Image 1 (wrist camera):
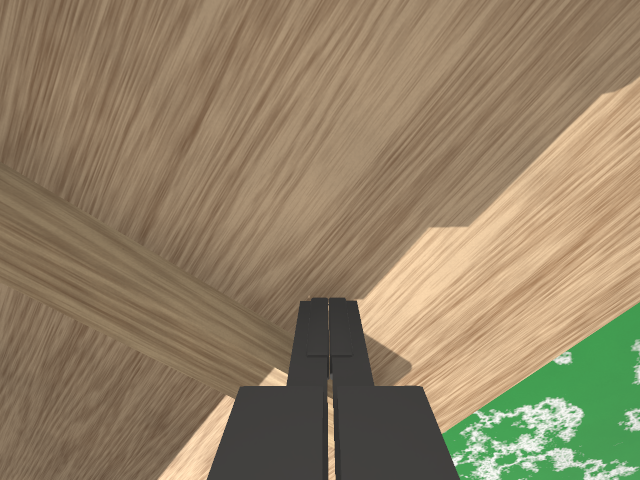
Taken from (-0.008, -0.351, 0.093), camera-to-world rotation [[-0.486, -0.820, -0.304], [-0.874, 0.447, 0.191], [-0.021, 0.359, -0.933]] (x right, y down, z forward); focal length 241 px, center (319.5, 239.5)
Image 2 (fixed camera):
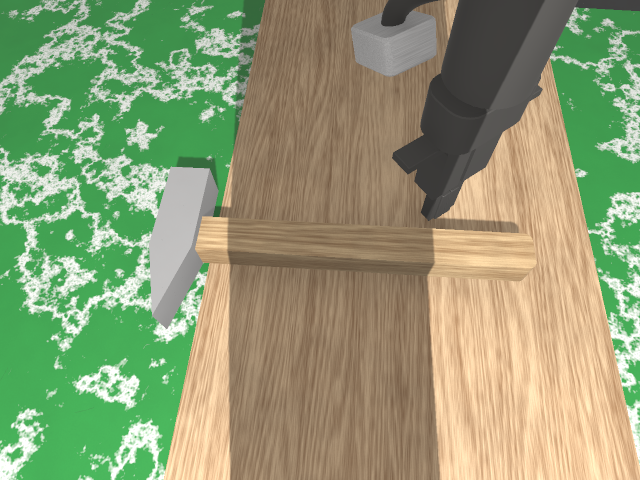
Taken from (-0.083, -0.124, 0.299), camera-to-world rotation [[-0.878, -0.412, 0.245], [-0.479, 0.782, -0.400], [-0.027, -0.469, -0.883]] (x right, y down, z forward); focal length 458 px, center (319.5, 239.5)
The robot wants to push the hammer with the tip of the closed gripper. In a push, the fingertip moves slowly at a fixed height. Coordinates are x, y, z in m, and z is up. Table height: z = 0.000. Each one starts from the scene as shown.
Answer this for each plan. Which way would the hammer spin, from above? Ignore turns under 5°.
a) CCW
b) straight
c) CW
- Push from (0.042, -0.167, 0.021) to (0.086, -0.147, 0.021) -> c
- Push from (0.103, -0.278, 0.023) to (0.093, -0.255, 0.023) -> b
